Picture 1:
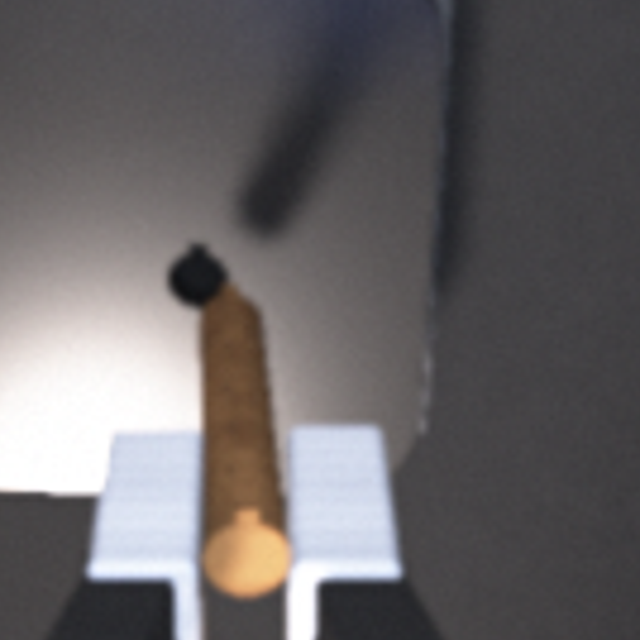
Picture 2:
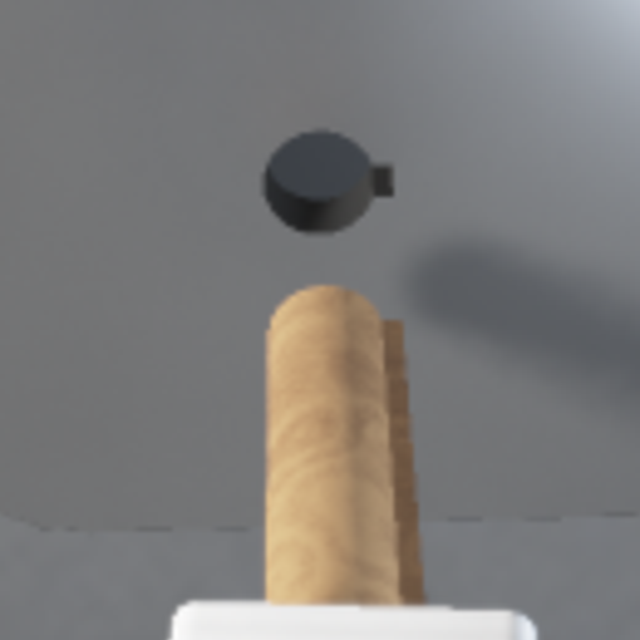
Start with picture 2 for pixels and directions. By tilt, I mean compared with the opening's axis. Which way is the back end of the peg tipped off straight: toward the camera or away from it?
The back end is tipped away from the camera.
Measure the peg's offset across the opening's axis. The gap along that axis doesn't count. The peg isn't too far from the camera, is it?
Yes, it is.
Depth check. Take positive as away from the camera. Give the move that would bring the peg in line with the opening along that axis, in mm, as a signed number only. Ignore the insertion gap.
-6
